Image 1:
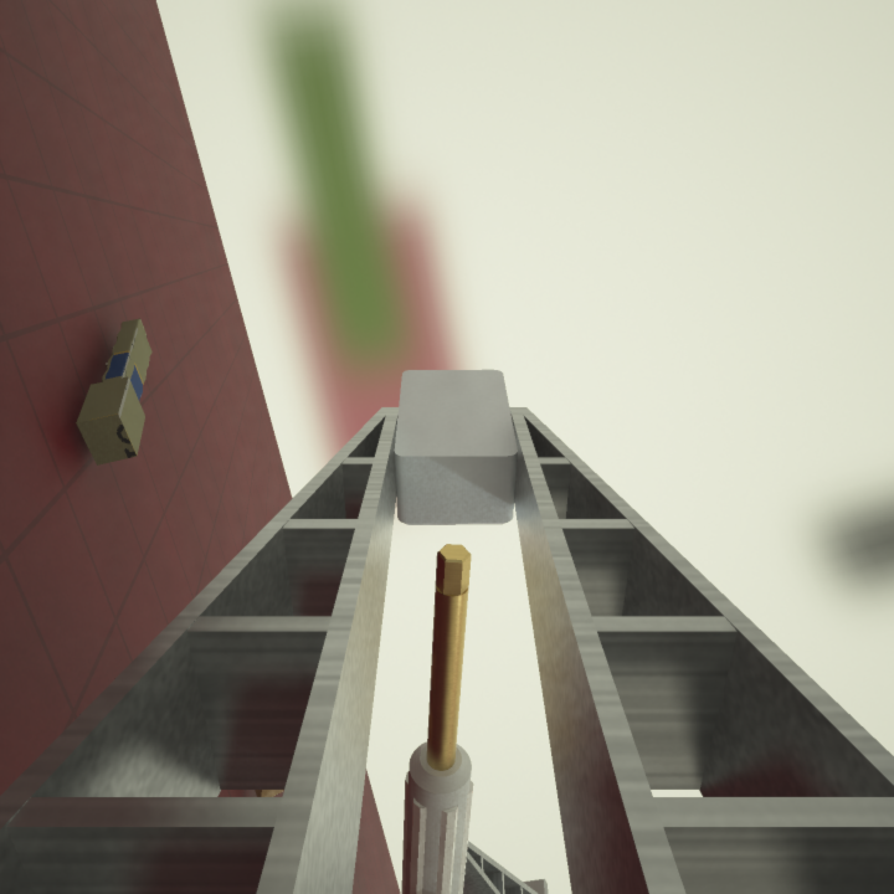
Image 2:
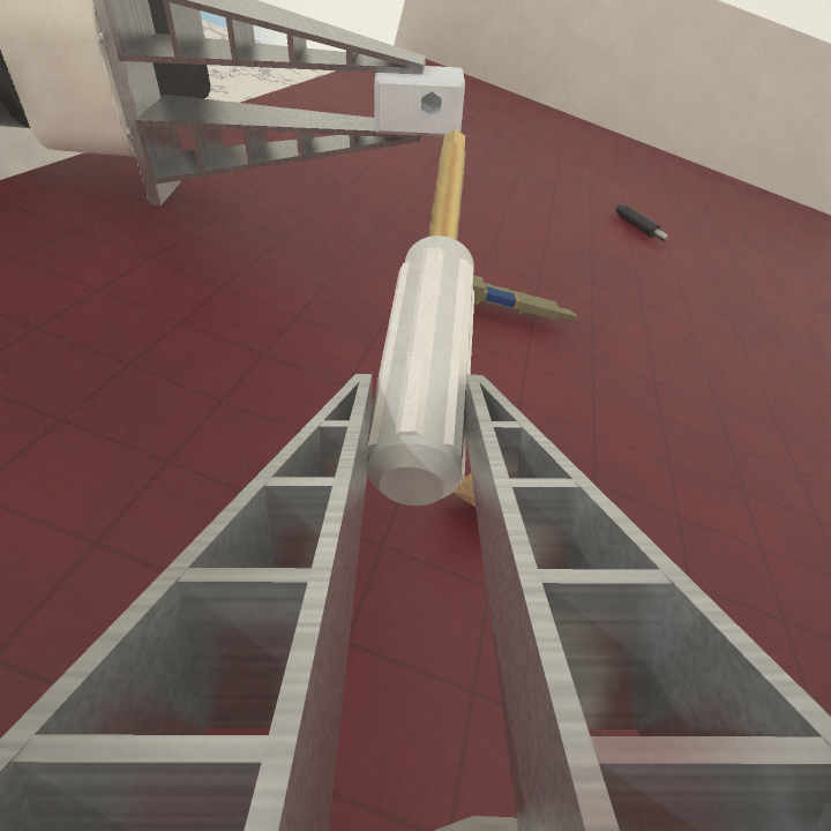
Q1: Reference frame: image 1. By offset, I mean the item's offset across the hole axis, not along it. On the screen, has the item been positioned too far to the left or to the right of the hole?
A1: It has been positioned too far to the left.

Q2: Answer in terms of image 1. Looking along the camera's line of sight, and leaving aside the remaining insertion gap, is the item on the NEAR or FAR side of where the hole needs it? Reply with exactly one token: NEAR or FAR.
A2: FAR

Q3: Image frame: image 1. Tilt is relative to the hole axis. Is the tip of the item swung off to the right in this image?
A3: Yes.

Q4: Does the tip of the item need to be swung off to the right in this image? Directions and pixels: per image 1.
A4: No.

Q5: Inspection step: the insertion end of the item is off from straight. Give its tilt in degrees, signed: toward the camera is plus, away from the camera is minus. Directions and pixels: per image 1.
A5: -5.2°

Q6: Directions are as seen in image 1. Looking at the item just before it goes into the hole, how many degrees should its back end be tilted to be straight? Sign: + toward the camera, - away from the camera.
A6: -5.2°

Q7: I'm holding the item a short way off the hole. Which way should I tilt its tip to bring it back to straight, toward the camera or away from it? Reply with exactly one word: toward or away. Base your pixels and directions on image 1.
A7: toward
